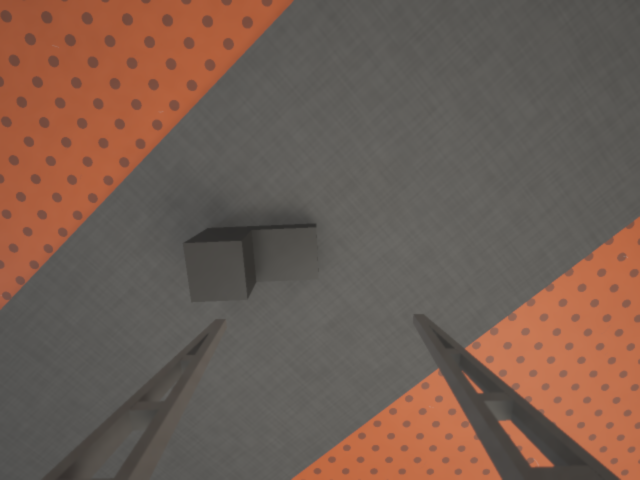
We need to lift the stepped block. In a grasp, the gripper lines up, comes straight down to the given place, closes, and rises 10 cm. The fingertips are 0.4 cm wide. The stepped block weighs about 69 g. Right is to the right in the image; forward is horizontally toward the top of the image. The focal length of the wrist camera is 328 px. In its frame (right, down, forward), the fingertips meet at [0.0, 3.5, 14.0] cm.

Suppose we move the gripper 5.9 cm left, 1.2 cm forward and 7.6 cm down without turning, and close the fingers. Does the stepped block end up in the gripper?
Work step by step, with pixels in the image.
Open fingertips: [164, 250] and [288, 247]
Their height above the table: 2.2 cm
Way in: clear.
The fingers overlap it by 2.3 cm from their tips.
Width at the pads: 3.2 cm
Once gripped, the pads press on it head-on.
Weight: about 69 g
Center of mass: [244, 258], 1.5 cm horizontally from the middle of where it's gripped
The pads can hold that.
Answer: Yes.

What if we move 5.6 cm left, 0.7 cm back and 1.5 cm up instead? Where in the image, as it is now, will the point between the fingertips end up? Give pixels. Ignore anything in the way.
[176, 356]

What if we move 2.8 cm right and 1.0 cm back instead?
[384, 341]
